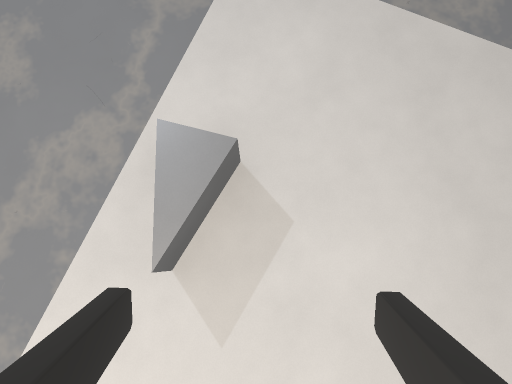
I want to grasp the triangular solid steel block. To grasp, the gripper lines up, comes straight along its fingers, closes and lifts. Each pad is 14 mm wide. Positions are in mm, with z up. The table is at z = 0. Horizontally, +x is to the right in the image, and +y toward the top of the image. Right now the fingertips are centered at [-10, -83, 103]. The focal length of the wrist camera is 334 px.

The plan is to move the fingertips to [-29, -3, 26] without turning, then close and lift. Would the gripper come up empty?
No

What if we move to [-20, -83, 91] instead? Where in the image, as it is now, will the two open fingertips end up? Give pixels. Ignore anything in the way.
[115, 302] and [333, 305]

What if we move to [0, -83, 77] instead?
[182, 297] and [377, 300]

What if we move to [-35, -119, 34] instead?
[125, 364] and [279, 366]

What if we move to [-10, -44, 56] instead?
[173, 206] and [334, 209]

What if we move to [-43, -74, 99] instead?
[37, 277] and [268, 280]

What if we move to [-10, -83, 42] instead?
[176, 290] and [331, 292]

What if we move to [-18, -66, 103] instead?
[112, 252] and [348, 256]
